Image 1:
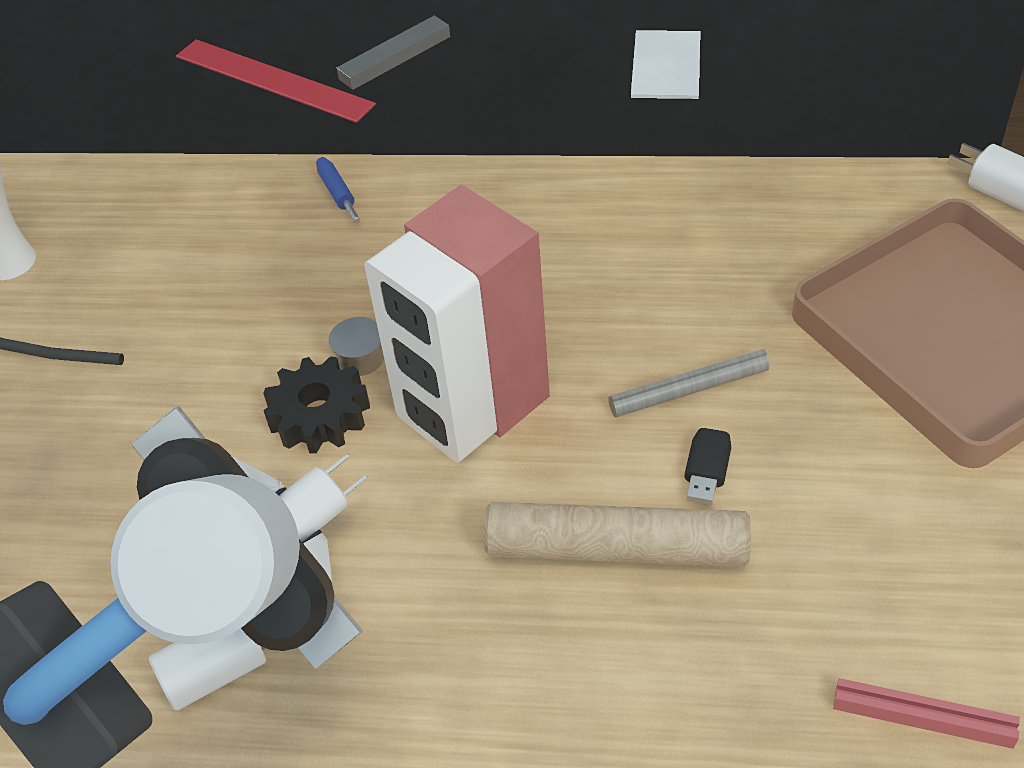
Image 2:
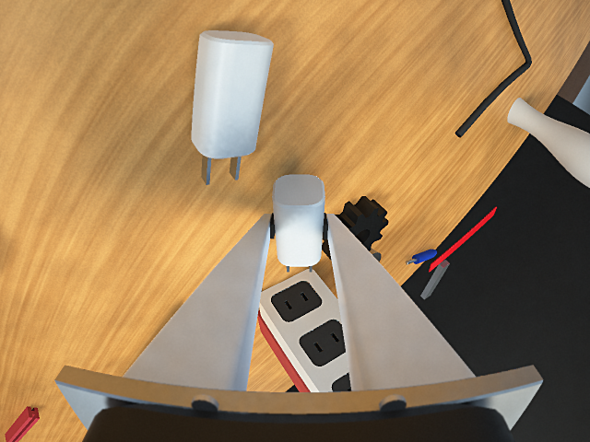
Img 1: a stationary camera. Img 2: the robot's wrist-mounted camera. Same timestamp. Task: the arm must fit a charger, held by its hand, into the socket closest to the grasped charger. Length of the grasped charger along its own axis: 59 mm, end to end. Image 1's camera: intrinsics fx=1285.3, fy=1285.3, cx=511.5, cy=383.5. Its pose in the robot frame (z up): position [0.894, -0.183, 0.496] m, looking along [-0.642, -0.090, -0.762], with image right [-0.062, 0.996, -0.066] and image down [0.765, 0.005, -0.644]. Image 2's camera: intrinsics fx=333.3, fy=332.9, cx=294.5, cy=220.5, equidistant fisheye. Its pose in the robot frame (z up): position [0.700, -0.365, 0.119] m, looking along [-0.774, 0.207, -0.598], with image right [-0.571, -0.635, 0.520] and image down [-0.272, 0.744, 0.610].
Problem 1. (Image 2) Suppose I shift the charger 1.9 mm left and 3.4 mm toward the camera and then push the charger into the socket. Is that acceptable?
Not yet. That move goes the wrong way. Turn the charger 32° counterclockwise, as seen from its tail end. Shift the charger 1.9 mm left and 3.4 mm away from the camera. Then guide it straight in.
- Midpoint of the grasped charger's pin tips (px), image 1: (356, 466)
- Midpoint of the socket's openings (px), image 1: (424, 418)
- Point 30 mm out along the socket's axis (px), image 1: (378, 455)
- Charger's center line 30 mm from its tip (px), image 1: (306, 506)
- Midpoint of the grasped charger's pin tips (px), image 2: (299, 267)
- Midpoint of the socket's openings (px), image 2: (296, 300)
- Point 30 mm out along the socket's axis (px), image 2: (296, 275)
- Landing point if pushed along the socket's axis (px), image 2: (299, 304)
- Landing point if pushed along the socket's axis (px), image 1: (424, 413)
